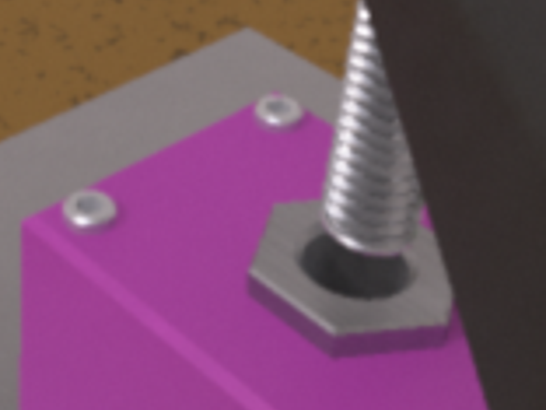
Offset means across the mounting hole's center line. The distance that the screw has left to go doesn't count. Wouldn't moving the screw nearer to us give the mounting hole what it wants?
No
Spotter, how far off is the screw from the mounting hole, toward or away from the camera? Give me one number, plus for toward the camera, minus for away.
+3.6 mm
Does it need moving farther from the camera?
Yes.
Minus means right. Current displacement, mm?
-0.9 mm
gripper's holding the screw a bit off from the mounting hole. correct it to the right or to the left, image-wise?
to the left
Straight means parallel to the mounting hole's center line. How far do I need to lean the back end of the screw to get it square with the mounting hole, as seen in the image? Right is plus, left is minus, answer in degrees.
-5°
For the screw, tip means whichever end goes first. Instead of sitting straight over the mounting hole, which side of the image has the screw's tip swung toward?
Left
